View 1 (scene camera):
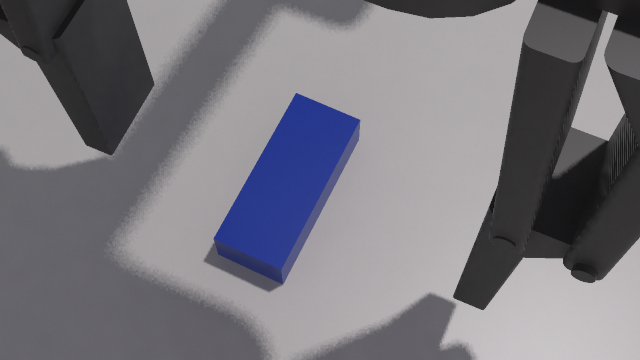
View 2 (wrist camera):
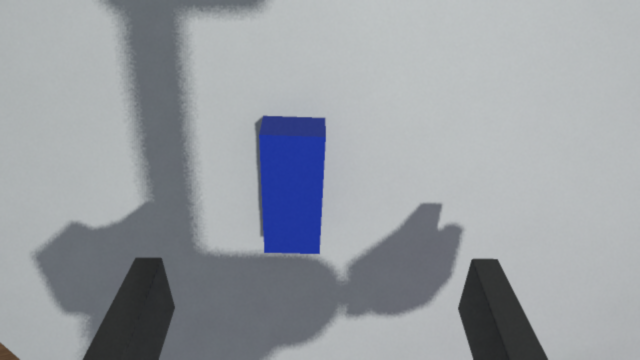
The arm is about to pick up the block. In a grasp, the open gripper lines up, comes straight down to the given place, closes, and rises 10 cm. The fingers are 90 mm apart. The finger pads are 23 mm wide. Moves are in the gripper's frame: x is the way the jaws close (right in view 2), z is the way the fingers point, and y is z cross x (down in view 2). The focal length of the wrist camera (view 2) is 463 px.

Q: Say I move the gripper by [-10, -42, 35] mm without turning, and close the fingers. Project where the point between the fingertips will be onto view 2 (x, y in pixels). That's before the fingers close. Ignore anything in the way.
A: [287, 108]

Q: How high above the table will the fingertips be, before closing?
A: 4 mm

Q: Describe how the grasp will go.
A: It's held firmly, and lifts cleanly.
